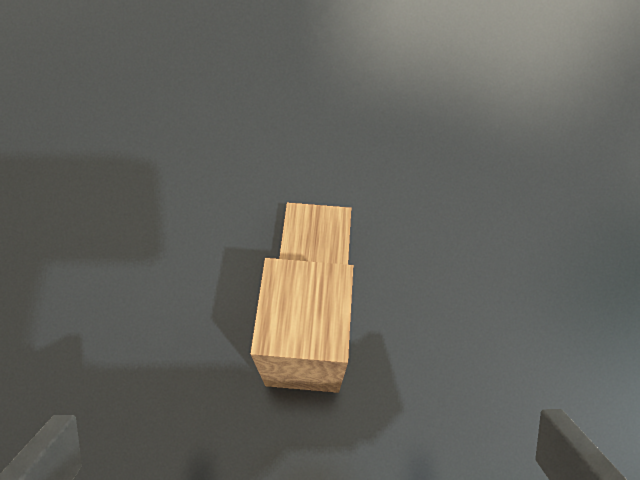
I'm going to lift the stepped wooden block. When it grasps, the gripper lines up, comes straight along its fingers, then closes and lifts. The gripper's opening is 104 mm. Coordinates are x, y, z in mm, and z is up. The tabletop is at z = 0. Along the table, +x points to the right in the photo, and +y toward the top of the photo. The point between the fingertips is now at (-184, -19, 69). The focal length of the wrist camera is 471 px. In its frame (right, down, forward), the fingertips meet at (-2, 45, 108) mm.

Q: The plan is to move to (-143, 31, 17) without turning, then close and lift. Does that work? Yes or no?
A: No

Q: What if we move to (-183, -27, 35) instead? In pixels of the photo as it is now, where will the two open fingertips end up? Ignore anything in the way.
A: (130, 479) and (495, 473)
